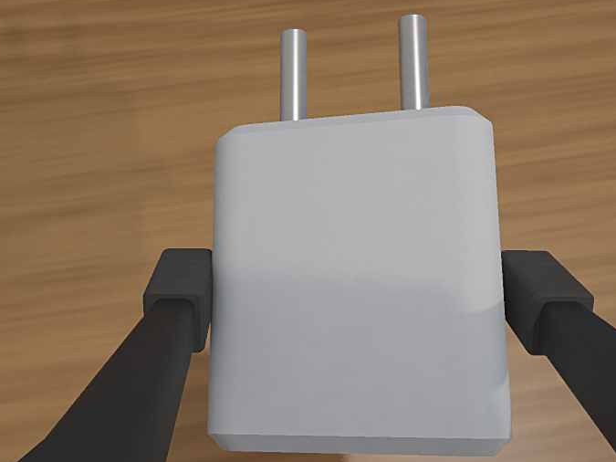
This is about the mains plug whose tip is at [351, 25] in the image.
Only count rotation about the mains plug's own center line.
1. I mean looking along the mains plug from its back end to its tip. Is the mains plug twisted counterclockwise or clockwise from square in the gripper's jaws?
Counterclockwise
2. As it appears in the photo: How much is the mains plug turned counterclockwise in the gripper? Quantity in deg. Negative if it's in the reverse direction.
14
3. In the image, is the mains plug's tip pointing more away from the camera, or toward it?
Away
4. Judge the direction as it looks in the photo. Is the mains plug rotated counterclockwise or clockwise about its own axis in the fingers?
Counterclockwise
